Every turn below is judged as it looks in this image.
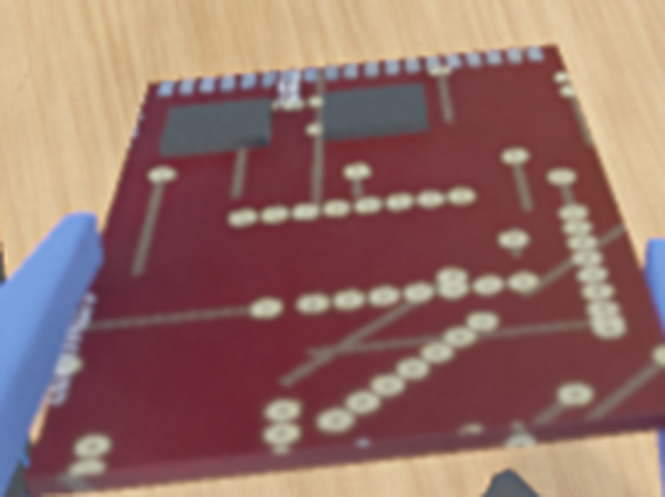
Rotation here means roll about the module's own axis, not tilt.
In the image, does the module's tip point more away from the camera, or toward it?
away
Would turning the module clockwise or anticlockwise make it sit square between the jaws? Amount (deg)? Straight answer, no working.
clockwise, 6°
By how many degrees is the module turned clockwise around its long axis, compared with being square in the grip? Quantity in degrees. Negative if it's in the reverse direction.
-6
